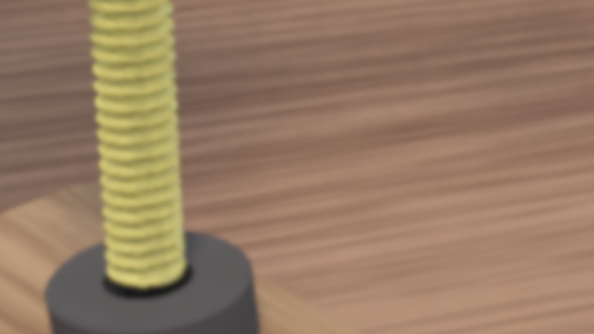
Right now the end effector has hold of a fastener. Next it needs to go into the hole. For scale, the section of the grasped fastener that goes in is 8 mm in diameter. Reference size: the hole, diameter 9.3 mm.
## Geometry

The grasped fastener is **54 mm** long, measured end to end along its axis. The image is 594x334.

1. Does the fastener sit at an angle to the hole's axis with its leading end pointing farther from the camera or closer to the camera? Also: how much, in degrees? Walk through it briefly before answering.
If it were straight, the fastener would be seen about 62° from end-on
It's seen about 65° from end-on
Its tail end leans 65 - 62 = 3° farther from the camera, so its leading end points closer to the camera
Answer: Closer, 3 deg

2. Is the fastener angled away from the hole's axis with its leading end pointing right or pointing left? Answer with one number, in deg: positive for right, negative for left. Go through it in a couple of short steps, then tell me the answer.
Leading end at (146, 271)
20 mm back along its center line: (135, 81)
If it were straight, that would be at (116, 86)
The difference has a component of 19.4 px right
At about 10.53 px/mm, that's 19.4 / 10.53 = 1.8 mm
Its tail end leans asin(1.8 / 20) = 5° that way, so its leading end points left
Answer: -5
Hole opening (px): (148, 277)
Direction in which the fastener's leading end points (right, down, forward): [-0.02, 0.86, 0.51]
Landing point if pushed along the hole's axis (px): (146, 275)
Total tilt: 6 deg
